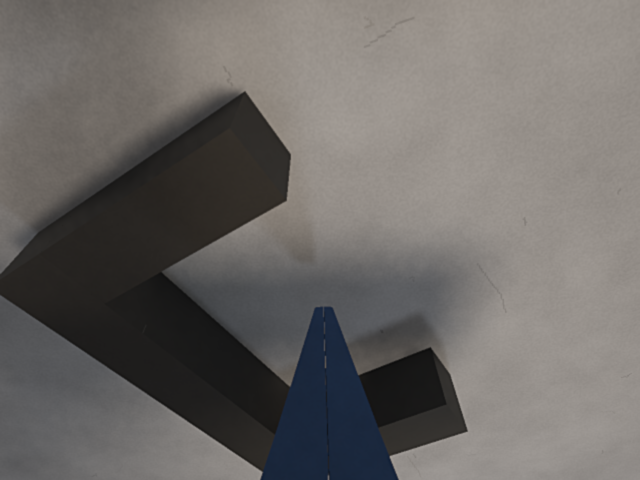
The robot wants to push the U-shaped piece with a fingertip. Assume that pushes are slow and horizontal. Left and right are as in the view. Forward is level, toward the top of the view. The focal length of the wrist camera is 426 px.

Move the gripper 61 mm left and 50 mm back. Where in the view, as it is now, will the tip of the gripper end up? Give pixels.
[161, 408]

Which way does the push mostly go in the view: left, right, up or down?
left

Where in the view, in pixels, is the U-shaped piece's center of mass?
[245, 352]

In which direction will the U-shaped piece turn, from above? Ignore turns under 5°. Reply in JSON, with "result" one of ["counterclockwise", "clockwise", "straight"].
{"result": "straight"}
